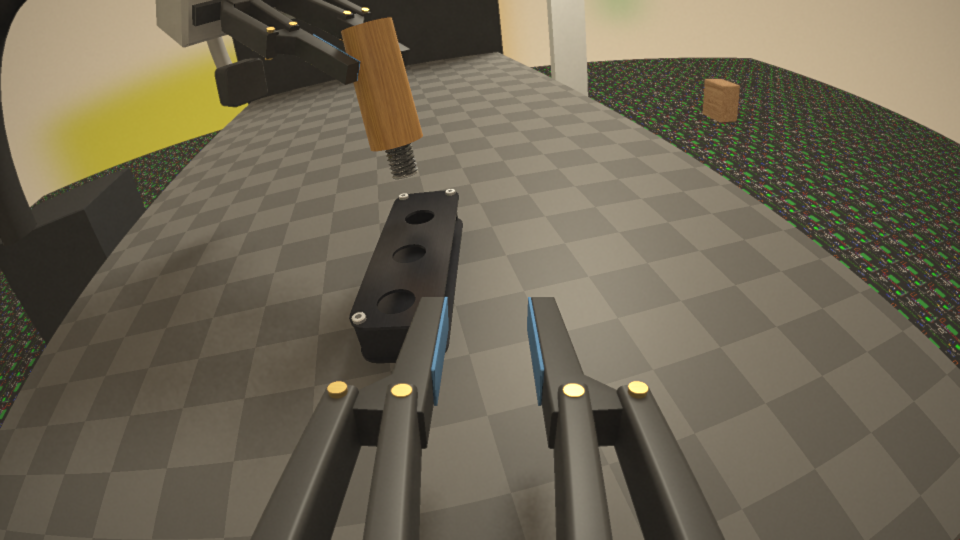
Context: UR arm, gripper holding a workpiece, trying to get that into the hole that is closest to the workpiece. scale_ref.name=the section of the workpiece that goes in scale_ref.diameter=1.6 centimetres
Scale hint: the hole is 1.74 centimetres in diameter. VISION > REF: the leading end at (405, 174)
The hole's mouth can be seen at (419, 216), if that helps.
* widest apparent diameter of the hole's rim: 30 px
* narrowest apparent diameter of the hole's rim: 14 px
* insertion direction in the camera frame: [0.10, 0.82, 0.57]
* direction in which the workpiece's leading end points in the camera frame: [0.20, 0.86, 0.47]
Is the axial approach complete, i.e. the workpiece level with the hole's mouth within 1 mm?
no
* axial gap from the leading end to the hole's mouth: 0.0228 m
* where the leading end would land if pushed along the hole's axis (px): (412, 209)
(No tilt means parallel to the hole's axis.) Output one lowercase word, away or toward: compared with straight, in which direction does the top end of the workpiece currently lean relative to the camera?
away
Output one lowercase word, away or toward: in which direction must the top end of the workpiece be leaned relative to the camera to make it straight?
toward
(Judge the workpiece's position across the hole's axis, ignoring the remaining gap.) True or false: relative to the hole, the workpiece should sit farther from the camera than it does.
False
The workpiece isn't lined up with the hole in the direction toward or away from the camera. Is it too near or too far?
Too far
